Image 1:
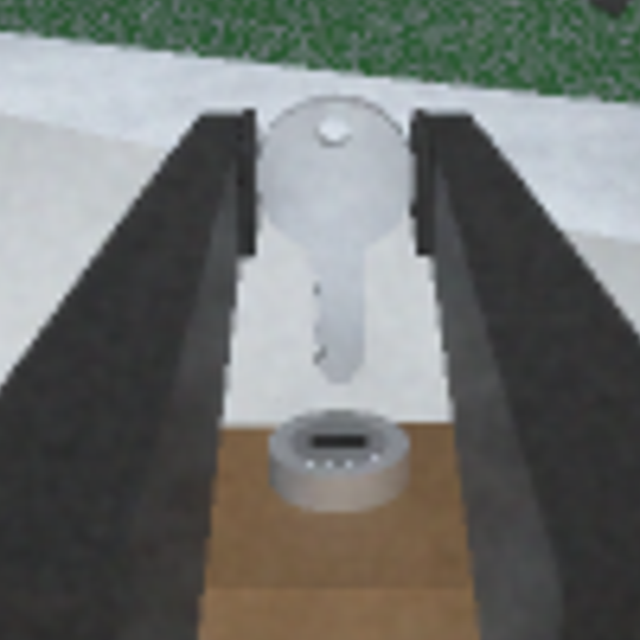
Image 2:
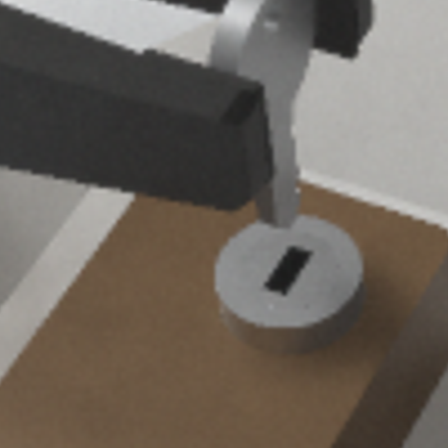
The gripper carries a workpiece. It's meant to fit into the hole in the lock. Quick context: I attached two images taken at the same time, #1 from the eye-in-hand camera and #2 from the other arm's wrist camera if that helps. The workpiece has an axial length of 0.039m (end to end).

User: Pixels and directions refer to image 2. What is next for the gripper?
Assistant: It's lined up and straight, so slide it straight in.
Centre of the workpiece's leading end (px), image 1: x=338, y=379
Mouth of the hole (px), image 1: x=338, y=442
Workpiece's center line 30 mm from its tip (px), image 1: x=334, y=166
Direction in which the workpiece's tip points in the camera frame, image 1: [0.02, 0.98, 0.17]
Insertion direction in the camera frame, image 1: [0.01, 0.98, 0.17]
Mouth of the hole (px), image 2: x=288, y=270
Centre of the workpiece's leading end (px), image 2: x=283, y=221
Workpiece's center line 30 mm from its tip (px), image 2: x=261, y=46
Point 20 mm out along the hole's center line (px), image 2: x=274, y=163
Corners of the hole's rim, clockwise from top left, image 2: x=290, y=245, x=313, y=252, x=285, y=295, x=262, y=287
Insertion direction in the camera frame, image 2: [0.03, 0.65, 0.76]
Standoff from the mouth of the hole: 10 mm
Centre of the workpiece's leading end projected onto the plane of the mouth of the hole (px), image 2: x=289, y=270
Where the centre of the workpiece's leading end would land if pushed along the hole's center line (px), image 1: x=338, y=441
